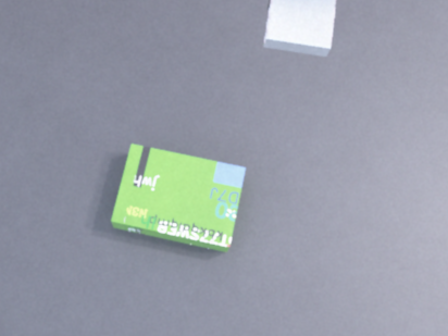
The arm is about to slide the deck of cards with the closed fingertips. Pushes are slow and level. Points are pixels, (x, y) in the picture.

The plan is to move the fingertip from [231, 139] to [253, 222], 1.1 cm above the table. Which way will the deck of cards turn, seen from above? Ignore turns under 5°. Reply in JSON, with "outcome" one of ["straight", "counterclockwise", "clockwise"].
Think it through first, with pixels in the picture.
In the picture, it goes mostly down.
The center of mass is at [178, 197].
The push's line passes right of the center of mass.
Pushing down, right of the center of mass, turns it clockwise.
Answer: {"outcome": "clockwise"}
